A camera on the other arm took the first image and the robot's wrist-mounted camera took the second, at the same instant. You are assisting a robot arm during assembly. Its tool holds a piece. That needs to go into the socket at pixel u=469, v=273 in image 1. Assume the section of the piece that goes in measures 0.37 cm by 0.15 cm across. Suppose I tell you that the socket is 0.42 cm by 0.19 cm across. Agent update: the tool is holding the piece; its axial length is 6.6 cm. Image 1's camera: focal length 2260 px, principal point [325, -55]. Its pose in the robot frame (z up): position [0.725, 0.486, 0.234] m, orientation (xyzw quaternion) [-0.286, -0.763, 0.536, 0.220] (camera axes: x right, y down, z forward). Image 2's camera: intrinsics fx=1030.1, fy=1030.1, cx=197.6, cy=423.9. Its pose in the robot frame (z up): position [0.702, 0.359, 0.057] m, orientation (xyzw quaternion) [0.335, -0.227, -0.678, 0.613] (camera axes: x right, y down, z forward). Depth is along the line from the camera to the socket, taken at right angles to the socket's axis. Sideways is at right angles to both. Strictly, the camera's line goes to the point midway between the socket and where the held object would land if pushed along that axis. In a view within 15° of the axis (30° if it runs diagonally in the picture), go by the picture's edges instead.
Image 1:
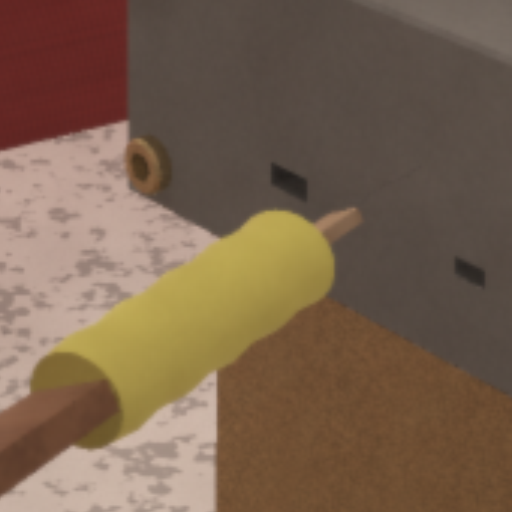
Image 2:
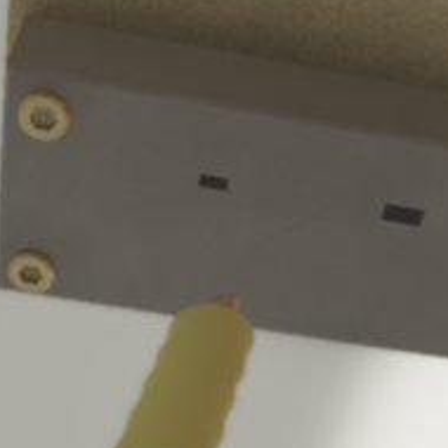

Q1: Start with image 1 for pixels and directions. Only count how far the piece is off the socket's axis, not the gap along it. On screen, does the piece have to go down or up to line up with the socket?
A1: Down
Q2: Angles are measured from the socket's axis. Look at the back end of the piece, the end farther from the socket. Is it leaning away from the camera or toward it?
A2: Toward it
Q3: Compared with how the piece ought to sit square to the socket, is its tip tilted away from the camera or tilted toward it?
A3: Away from the camera
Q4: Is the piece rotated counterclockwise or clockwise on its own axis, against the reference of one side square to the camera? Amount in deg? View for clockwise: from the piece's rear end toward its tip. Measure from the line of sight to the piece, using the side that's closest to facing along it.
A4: Can't tell exactly from this view: probably between 39 degrees clockwise and 9 degrees clockwise. I'd look again from closer, or from another side.
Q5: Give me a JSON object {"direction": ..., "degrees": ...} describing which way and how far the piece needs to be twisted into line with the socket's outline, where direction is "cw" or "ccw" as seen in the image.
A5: {"direction": "cw", "degrees": 27}
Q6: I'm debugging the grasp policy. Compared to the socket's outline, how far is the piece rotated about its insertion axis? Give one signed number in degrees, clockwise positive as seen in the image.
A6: -27°
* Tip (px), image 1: [347, 216]
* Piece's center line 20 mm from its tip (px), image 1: [218, 304]
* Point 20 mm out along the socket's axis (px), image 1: [321, 335]
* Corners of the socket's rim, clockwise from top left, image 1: [454, 257], [484, 271], [483, 289], [453, 274]
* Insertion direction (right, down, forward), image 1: [0.74, -0.20, 0.64]
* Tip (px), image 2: [225, 298]
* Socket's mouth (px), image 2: [214, 182]
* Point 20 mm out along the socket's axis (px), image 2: [212, 264]
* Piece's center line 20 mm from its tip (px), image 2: [193, 381]
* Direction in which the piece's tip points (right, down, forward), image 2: [0.22, -0.60, 0.77]
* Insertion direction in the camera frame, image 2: [0.02, -0.68, 0.73]
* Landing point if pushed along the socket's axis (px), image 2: [226, 242]
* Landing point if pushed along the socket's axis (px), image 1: [448, 178]
